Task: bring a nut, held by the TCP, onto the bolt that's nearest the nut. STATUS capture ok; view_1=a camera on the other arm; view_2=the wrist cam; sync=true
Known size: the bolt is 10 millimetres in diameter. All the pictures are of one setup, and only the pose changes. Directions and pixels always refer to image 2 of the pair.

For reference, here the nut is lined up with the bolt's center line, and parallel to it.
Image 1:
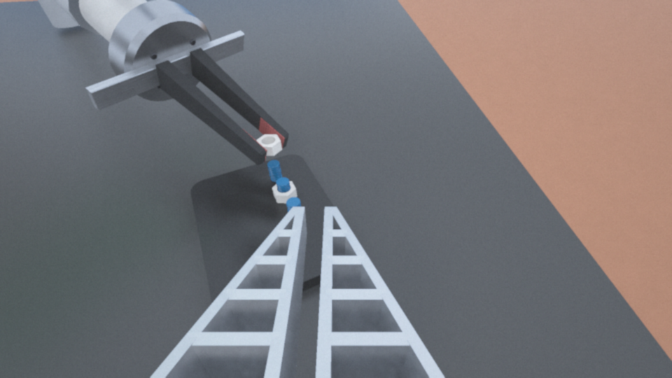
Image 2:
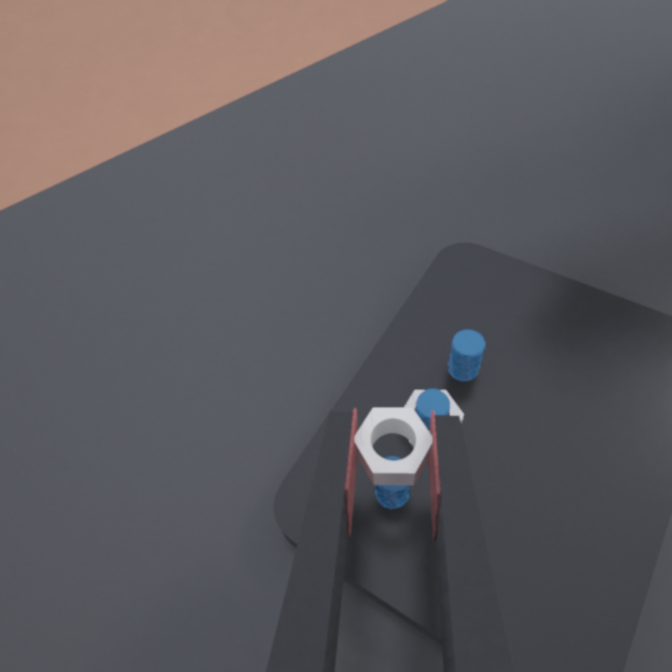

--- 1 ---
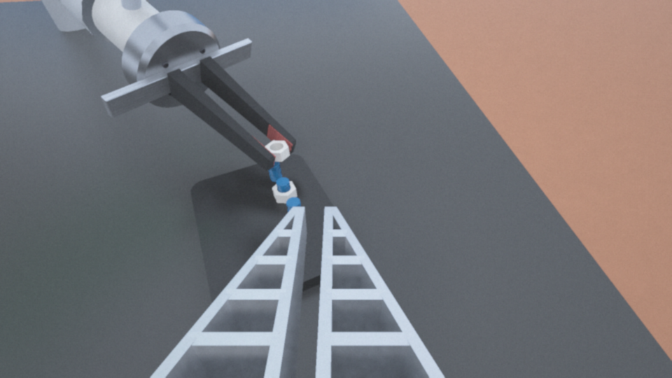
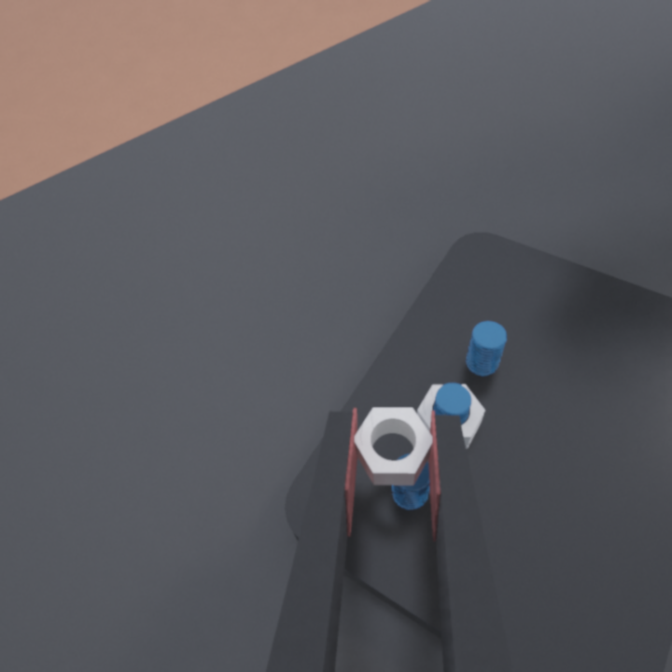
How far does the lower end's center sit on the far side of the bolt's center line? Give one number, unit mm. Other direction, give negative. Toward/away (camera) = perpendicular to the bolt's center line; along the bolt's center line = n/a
2.0
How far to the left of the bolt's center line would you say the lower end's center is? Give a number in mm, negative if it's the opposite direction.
4.9
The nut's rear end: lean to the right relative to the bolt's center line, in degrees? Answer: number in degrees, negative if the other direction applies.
0.0
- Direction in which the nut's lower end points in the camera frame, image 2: [0.08, 0.56, 0.83]

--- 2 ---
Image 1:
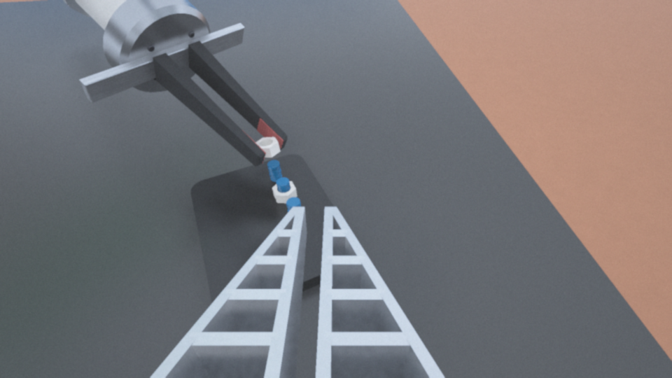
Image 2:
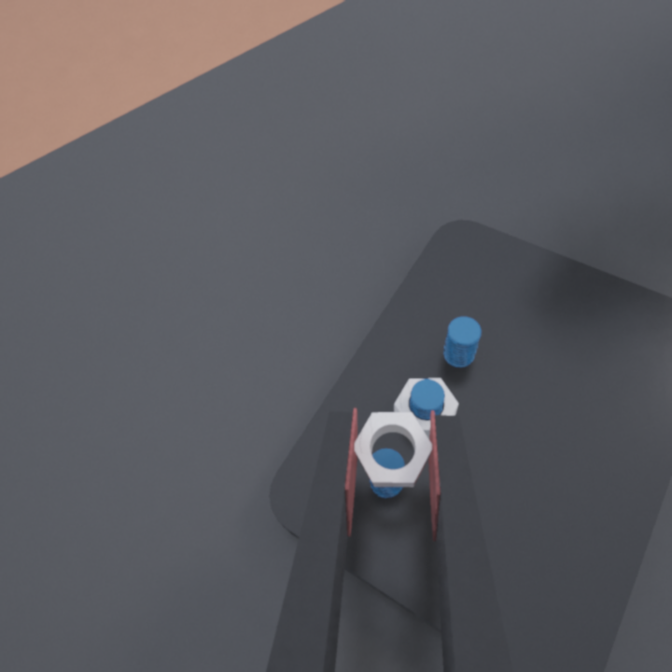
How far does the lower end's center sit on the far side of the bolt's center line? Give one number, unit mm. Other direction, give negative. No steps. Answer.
-0.3
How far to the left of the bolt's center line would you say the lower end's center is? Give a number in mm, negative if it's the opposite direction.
-1.7
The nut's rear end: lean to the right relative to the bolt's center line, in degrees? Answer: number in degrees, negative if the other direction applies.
-1.2
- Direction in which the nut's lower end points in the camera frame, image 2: [0.11, 0.38, 0.92]
